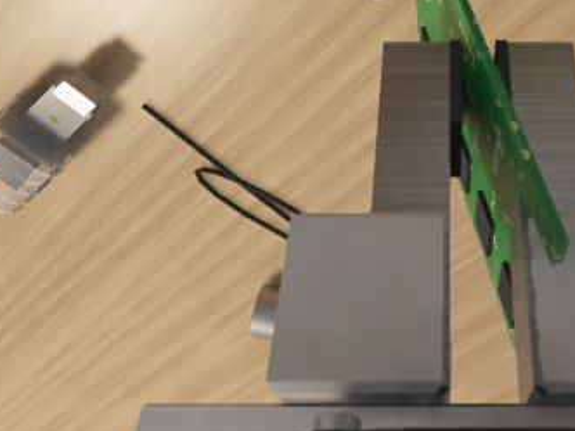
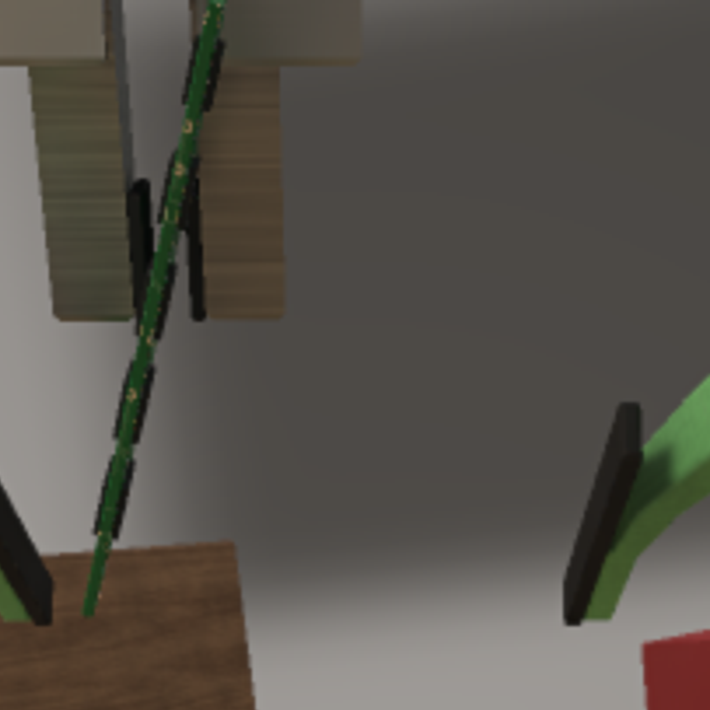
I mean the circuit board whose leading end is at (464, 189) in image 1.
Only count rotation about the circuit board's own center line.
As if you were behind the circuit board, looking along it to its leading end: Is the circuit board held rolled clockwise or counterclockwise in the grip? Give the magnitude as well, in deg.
16° counterclockwise

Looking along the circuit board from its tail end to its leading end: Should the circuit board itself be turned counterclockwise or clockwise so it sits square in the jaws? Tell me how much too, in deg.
16° clockwise
